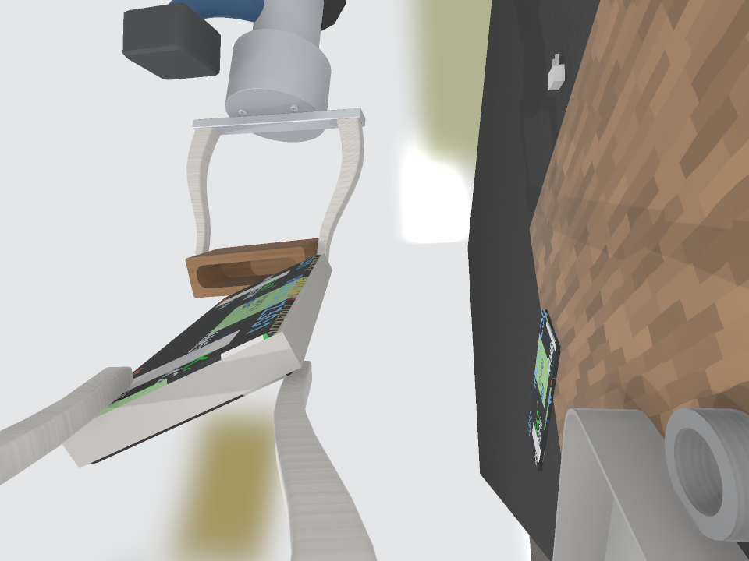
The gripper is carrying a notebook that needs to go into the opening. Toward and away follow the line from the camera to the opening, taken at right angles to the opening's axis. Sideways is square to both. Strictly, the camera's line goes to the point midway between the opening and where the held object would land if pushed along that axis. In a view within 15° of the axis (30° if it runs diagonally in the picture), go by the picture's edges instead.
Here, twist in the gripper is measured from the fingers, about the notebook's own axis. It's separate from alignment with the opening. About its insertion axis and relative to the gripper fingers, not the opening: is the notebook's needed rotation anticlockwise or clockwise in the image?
clockwise

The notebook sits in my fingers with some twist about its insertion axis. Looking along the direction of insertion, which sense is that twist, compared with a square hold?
Counterclockwise

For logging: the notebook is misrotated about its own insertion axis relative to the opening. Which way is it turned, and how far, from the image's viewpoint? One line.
counterclockwise 17.5 degrees

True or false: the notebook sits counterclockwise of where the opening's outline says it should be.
True.

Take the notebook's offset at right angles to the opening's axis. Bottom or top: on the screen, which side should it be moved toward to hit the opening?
top

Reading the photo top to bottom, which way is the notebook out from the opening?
Toward the bottom

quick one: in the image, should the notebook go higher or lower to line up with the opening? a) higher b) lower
a

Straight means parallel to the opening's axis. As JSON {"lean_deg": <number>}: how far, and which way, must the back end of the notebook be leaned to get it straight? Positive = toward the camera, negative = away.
{"lean_deg": -13.6}

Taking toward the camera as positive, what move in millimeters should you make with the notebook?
-18.8 mm

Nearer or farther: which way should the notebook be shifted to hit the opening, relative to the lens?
Farther
